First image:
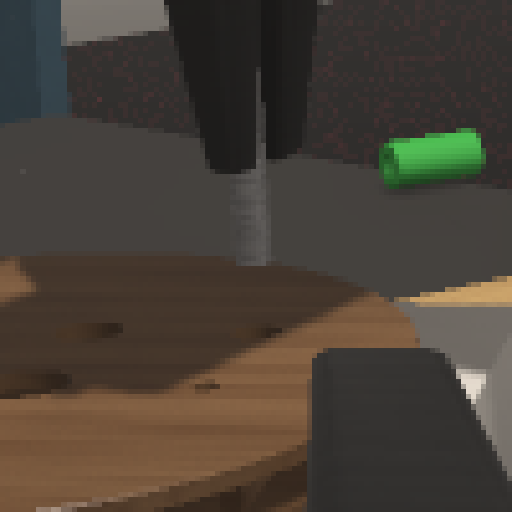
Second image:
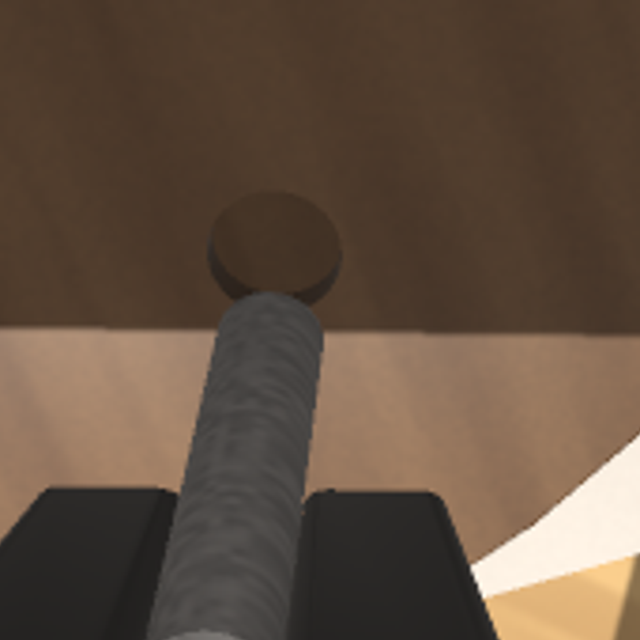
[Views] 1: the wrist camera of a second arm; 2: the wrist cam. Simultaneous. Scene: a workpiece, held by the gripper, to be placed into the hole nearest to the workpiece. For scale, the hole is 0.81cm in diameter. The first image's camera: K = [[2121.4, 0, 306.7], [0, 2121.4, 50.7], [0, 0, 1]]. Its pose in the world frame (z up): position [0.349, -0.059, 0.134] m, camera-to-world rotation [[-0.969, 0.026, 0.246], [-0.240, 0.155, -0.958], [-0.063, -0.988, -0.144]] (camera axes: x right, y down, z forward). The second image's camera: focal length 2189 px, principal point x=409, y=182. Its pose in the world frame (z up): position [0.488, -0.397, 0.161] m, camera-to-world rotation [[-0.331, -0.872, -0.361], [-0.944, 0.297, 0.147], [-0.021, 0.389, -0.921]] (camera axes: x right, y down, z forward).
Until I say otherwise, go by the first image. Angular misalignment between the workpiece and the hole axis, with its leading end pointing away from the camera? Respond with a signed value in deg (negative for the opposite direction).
0
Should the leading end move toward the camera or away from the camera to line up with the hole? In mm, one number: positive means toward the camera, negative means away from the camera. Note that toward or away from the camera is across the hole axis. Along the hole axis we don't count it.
0
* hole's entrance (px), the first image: x=255, y=332
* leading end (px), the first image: x=254, y=262
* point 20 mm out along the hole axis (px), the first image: x=247, y=207
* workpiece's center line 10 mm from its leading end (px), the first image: x=249, y=199
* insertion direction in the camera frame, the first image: [0.06, 0.99, 0.14]
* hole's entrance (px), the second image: x=274, y=253
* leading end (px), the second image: x=270, y=340
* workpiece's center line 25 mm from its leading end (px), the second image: x=223, y=598
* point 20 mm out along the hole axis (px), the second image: x=243, y=417
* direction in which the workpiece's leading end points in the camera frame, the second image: [0.02, -0.39, 0.92]
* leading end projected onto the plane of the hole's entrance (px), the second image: x=284, y=255
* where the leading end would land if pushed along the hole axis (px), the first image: x=258, y=331
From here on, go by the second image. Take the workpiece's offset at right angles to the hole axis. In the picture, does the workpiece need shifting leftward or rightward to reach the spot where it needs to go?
It needs shifting leftward.
